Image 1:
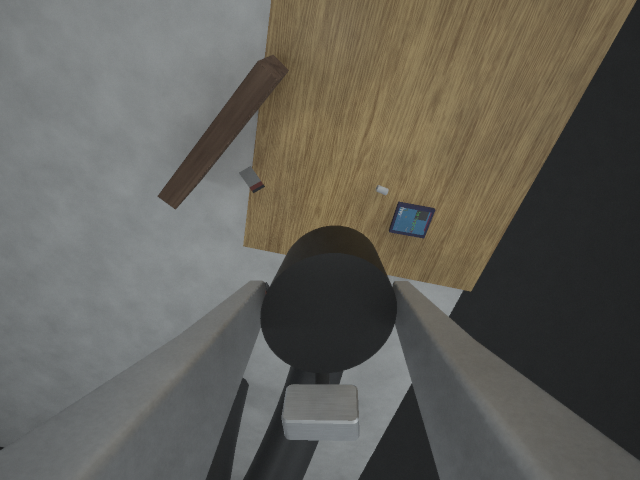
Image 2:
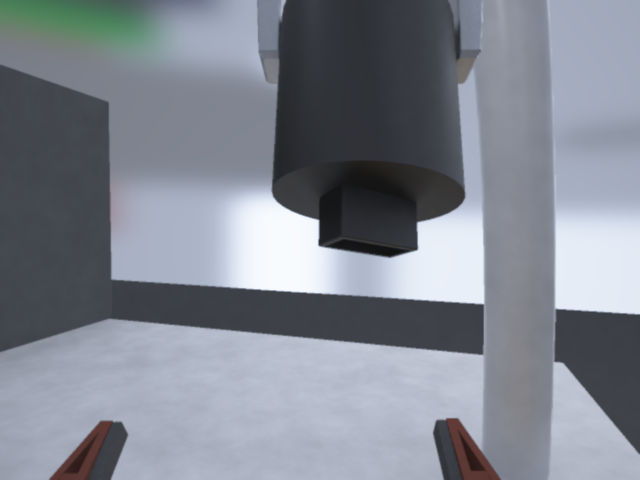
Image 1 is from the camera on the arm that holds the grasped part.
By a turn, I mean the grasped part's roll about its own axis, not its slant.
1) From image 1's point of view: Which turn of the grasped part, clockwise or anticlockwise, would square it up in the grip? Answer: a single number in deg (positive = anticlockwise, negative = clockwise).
-31
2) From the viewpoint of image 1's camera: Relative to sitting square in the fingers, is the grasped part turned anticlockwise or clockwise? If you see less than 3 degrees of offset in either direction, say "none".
Anticlockwise
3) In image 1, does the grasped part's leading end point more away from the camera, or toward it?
Away
